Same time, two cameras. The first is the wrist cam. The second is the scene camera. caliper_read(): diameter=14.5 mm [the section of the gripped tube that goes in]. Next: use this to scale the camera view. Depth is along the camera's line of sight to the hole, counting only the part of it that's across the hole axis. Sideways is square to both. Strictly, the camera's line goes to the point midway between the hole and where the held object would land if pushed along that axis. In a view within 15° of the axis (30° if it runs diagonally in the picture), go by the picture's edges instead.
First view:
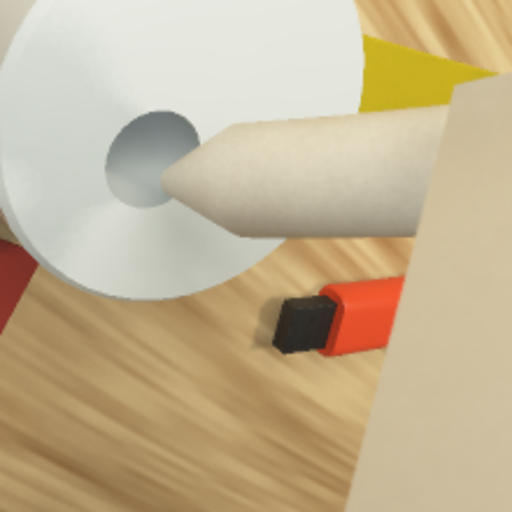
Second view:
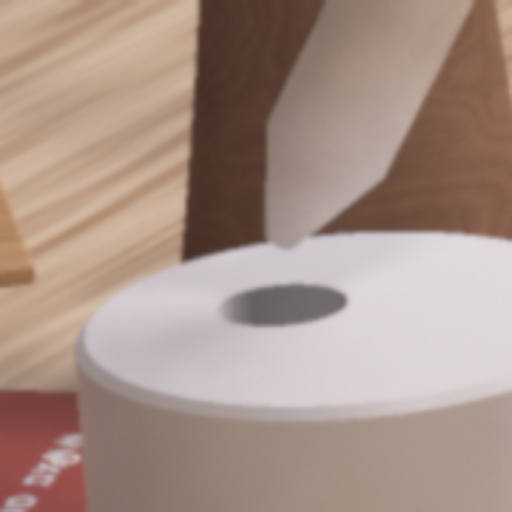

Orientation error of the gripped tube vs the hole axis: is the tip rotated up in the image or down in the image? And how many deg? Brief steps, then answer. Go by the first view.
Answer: Tip at (170, 181)
30 mm back along its center line: (358, 175)
If it were straight, that would be at (307, 295)
The difference has a component of 126.4 px up in the image
At about 8.63 px/mm, that's 126.4 / 8.63 = 14.6 mm
Its rear end leans asin(14.6 / 30) = 29° that way, so its tip points down in the image
=> down, 29°
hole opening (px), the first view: (153, 160)
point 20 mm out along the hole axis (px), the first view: (232, 227)
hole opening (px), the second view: (282, 305)
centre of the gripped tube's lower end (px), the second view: (279, 240)
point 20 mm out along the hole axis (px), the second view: (272, 135)
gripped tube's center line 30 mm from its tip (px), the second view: (390, 19)
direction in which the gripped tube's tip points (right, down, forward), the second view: [-0.33, 0.70, 0.63]
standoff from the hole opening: 7.2 mm
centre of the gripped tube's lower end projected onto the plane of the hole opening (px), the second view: (283, 300)
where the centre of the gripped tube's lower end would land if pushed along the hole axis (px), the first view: (144, 158)
